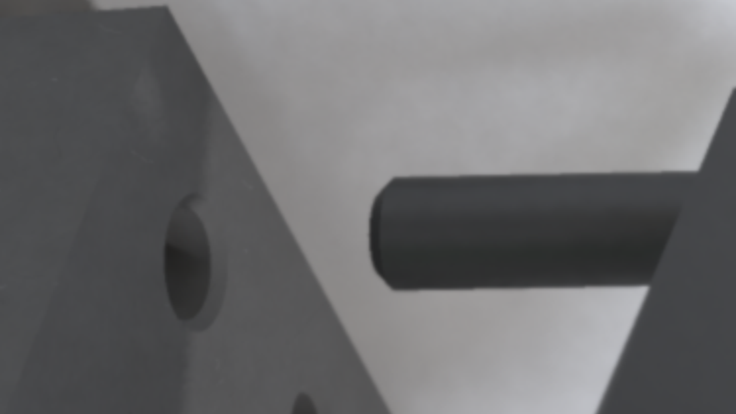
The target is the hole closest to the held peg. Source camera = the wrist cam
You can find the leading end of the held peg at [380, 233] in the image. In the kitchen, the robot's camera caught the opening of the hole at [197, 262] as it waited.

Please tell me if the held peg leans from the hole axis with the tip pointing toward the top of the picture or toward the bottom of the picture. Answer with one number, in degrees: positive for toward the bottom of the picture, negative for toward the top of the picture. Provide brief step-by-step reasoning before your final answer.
Tip at [380, 233]
20 mm back along its center line: [613, 229]
If it were straight, that would be at [610, 219]
The difference has a component of 10.6 px toward the bottom of the picture
At about 11.76 px/mm, that's 10.6 / 11.76 = 0.9 mm
Its tail end leans asin(0.9 / 20) = 3° that way, so its tip points toward the top of the picture
Answer: -3
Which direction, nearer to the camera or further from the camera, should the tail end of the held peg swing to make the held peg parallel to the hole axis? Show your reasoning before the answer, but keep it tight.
If it were straight, the held peg would be seen about 71° from end-on
It's seen about 74° from end-on
Its tail end leans 74 - 71 = 3° further from the camera, so its tip points nearer to the camera
Answer: nearer
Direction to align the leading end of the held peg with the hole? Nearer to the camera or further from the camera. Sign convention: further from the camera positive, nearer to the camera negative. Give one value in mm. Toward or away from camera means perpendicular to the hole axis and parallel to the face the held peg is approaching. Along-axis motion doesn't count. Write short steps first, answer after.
Tip at [380, 233], hole at [197, 262]
Gap along the axis ≈ 17.4 mm
Pushed straight in, it lands at [184, 246]
Its miss has a component of 11.8 px nearer to the camera
Scale that way ≈ 5.34 px/mm
Offset = 11.8 / 5.34 = 2.2 mm
Answer: 2.2
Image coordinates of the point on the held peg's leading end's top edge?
[380, 192]
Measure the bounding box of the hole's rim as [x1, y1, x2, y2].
[169, 205, 222, 319]
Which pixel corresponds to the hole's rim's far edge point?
[222, 260]
